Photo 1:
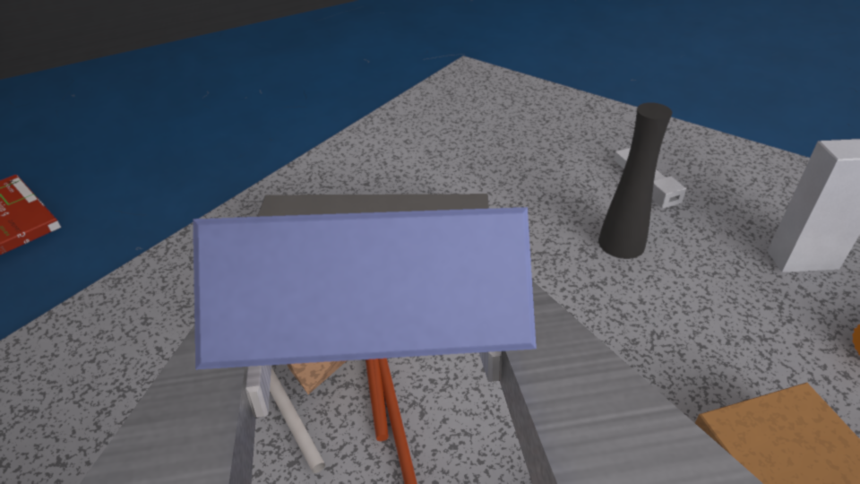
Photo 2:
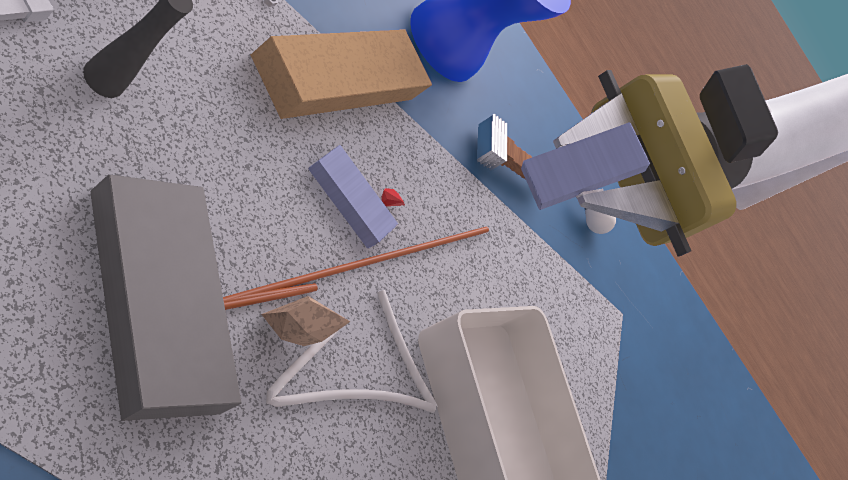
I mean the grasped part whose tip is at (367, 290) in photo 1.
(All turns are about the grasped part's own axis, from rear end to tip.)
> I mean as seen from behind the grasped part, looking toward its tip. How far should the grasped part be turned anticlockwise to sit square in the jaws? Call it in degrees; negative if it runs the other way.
5
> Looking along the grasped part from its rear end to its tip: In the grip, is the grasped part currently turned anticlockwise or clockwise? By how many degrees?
Clockwise, 5°
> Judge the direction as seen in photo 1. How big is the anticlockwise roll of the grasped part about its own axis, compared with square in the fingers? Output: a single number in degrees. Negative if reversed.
-5
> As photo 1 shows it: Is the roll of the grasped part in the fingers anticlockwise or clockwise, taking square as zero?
Clockwise
